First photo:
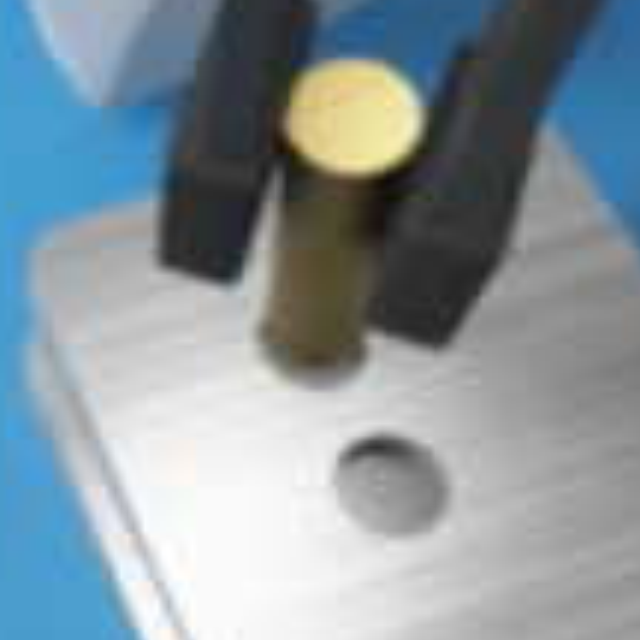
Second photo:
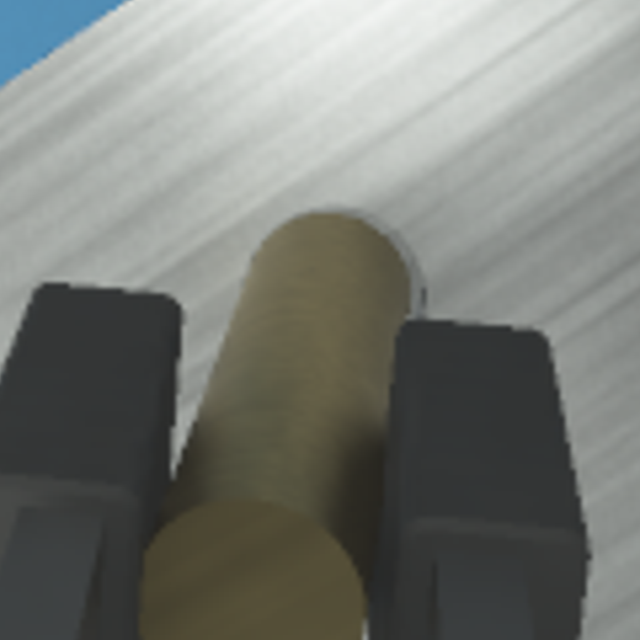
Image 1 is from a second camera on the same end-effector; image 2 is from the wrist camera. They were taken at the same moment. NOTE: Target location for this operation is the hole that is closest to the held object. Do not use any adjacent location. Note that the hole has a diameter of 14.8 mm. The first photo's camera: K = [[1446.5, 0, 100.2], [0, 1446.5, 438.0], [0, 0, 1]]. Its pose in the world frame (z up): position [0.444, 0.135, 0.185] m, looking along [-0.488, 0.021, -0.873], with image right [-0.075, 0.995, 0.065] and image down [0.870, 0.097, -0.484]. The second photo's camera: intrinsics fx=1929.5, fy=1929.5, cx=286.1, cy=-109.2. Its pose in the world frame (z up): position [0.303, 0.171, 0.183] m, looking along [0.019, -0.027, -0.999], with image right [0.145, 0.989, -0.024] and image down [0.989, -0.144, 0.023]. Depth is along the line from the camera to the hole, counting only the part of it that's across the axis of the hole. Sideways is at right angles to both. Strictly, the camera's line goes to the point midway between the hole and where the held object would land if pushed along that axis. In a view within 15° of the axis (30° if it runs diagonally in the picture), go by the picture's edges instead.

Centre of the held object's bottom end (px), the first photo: [314, 325]
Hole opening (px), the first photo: [312, 342]
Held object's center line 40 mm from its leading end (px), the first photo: [344, 154]
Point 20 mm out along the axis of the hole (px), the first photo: [344, 251]
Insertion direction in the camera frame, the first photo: [-0.07, 0.48, 0.87]
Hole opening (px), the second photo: [333, 297]
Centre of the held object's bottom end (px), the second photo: [329, 291]
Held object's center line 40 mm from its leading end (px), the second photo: [265, 544]
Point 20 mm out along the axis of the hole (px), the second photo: [333, 363]
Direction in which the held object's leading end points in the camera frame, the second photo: [0.12, -0.17, 0.98]
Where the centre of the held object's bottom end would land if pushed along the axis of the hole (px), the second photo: [329, 284]
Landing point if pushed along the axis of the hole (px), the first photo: [310, 335]
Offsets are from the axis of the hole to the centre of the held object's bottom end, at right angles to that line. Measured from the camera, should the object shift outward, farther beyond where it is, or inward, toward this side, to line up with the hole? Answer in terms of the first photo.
Inward
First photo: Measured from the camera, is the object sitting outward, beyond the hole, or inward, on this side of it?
Outward
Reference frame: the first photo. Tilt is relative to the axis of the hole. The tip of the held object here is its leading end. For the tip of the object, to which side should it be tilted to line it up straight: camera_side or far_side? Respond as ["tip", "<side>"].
["tip", "camera_side"]
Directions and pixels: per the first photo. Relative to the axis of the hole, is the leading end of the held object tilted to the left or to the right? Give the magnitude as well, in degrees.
Right, 4°
